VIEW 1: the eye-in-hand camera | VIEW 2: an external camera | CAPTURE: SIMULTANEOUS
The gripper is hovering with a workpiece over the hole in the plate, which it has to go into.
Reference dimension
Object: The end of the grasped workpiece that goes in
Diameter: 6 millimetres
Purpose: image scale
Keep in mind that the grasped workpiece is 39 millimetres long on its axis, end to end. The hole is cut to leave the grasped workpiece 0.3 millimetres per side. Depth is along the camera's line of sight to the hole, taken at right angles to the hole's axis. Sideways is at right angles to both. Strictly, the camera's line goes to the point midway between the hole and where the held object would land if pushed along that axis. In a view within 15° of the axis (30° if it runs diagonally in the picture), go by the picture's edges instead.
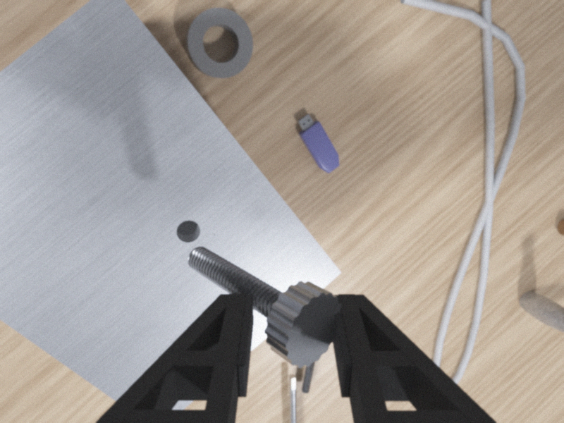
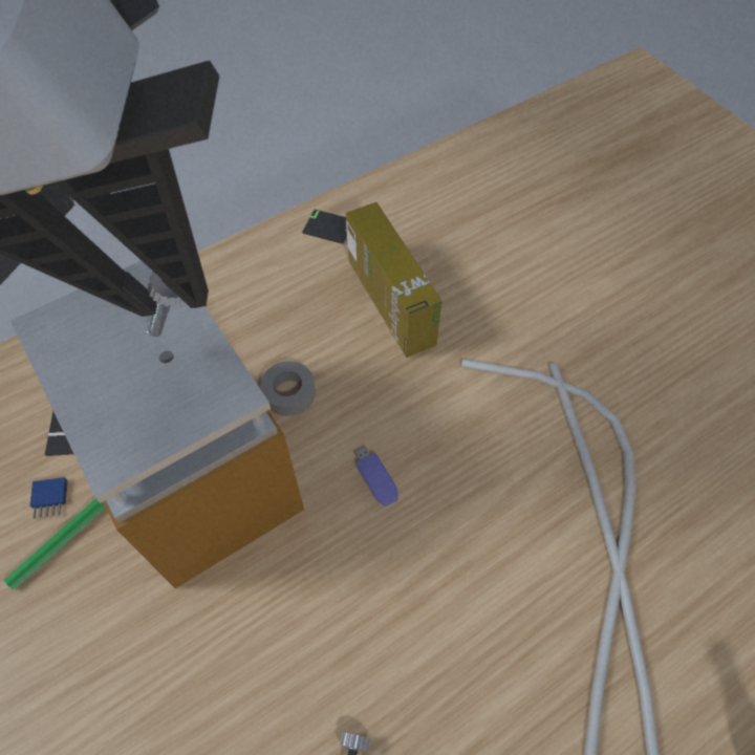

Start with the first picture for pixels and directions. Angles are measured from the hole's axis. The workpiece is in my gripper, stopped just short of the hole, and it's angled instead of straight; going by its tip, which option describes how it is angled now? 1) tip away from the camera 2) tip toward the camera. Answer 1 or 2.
2
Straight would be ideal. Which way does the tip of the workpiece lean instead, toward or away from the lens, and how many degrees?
Toward the lens, 8.1°
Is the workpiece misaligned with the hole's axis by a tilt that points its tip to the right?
no
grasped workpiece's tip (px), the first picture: (197, 257)
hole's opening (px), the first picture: (188, 231)
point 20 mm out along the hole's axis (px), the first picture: (198, 259)
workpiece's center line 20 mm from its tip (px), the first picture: (249, 289)
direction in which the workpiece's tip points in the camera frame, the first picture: [-0.68, -0.26, 0.69]
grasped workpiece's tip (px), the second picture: (154, 331)
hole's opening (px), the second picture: (166, 356)
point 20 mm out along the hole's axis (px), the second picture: (153, 330)
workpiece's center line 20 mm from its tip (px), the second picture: (161, 307)
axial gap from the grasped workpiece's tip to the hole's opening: 1.91 cm
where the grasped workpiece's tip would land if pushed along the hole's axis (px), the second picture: (166, 356)
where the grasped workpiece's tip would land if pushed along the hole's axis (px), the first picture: (188, 230)
